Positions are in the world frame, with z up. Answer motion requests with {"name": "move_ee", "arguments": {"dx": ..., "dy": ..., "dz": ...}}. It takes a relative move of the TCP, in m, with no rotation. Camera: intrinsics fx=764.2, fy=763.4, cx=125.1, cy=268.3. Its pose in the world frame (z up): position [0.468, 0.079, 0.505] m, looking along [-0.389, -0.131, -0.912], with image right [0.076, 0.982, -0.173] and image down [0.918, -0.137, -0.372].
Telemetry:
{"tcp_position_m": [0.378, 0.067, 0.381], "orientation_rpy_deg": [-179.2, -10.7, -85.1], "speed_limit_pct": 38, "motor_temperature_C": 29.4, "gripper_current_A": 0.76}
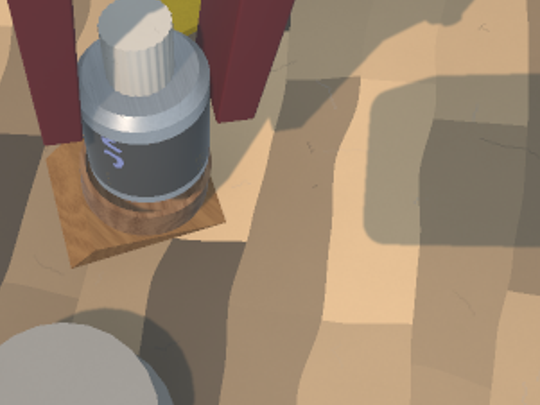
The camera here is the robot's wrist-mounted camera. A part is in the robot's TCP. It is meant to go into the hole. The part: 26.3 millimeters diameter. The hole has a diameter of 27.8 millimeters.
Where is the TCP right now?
[0.378, 0.067, 0.381]

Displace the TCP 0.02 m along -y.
{"name": "move_ee", "arguments": {"dx": 0.000, "dy": -0.020, "dz": 0.000}}
